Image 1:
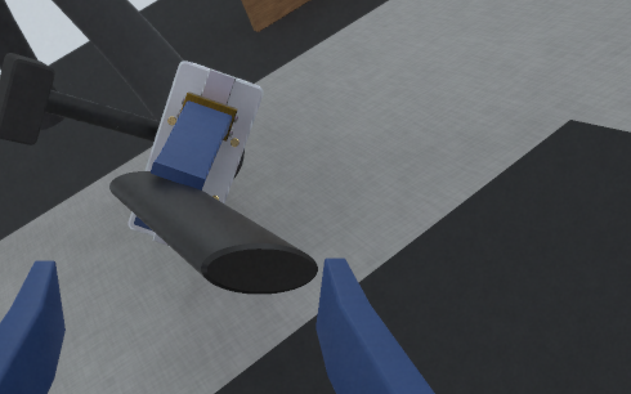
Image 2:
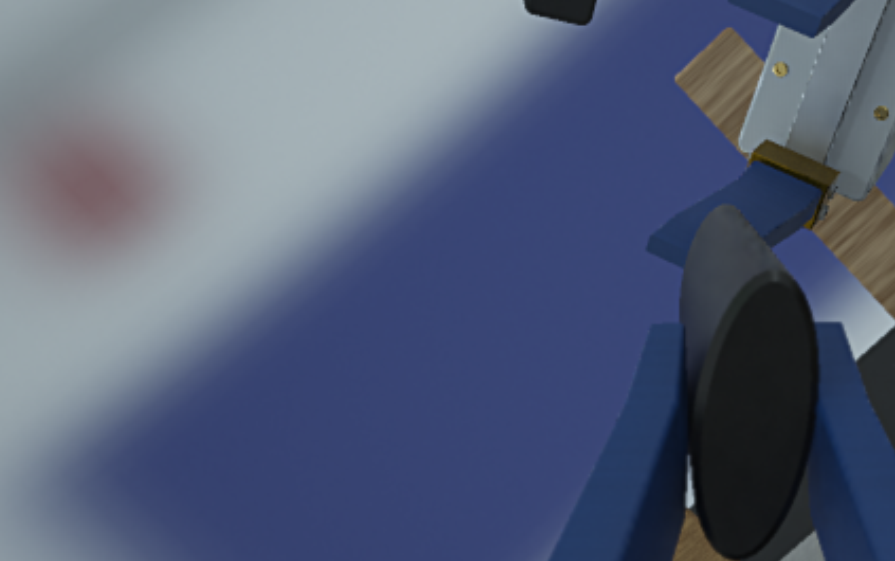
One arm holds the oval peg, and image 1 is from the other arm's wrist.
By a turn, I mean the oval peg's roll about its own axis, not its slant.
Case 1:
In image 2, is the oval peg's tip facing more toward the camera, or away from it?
away
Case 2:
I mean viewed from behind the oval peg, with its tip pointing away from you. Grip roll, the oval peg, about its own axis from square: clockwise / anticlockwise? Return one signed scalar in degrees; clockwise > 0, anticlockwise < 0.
9
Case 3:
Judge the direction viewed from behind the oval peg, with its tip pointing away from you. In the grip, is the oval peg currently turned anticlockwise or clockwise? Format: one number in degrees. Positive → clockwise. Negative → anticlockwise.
9
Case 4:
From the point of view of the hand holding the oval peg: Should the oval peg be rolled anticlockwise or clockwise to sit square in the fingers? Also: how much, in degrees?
anticlockwise, 9°
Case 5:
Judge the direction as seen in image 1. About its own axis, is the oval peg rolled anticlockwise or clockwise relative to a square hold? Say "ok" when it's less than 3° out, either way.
anticlockwise
